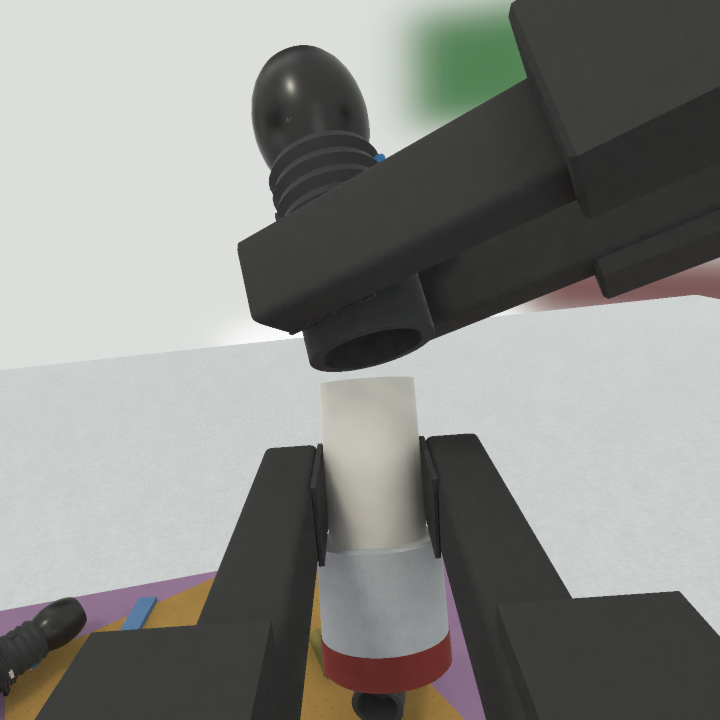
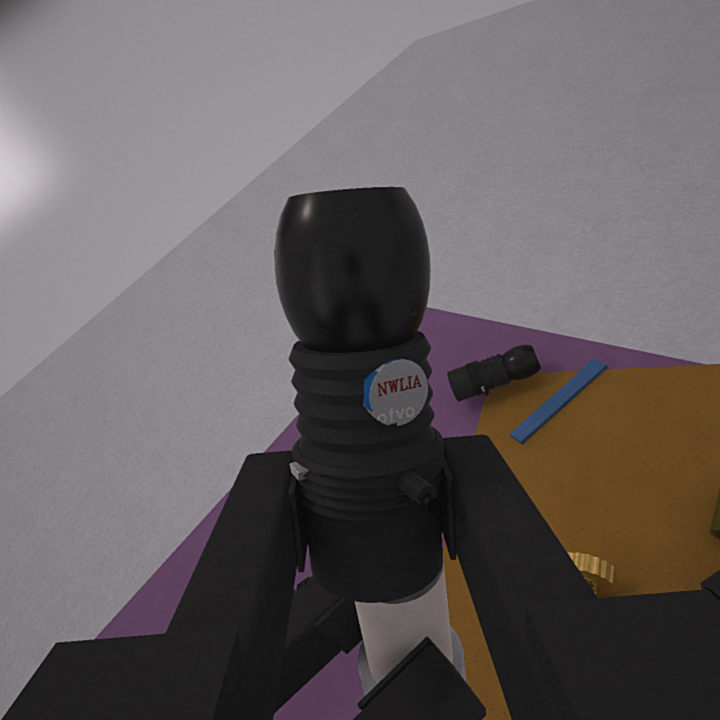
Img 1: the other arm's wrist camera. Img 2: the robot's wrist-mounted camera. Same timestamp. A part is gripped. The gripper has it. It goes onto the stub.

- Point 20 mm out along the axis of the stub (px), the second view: (386, 504)
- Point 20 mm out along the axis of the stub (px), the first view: (360, 306)

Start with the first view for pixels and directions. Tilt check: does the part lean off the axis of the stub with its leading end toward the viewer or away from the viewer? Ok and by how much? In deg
Toward, 10°
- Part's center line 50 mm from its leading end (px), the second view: (360, 363)
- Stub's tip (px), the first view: (366, 381)

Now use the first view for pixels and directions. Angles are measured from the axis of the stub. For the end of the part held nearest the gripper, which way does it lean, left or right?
left

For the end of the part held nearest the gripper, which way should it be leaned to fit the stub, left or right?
right
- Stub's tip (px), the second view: (395, 561)

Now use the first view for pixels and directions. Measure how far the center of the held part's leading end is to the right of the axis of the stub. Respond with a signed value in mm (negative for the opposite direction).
2.3

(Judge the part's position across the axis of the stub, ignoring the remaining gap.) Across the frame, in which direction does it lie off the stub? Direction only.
right

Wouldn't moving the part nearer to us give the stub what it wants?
No

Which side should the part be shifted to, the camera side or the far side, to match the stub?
The far side, 5.9 mm.
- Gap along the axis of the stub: 7.5 mm
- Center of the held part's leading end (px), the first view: (372, 349)
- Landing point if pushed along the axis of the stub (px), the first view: (375, 379)
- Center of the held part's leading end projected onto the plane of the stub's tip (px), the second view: (380, 578)
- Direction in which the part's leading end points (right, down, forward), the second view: [0.08, 0.97, 0.24]
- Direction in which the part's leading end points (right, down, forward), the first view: [0.25, 0.93, -0.27]
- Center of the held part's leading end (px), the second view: (376, 558)

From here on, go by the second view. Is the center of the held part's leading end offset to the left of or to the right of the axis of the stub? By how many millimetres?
Left, 4.5 mm
